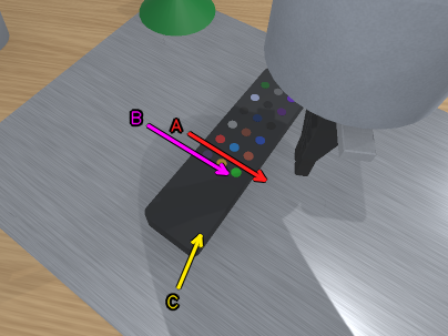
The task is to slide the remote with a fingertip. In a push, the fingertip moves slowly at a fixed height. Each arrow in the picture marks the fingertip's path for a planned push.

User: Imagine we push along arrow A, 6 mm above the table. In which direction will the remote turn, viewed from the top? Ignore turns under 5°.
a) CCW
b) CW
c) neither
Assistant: a
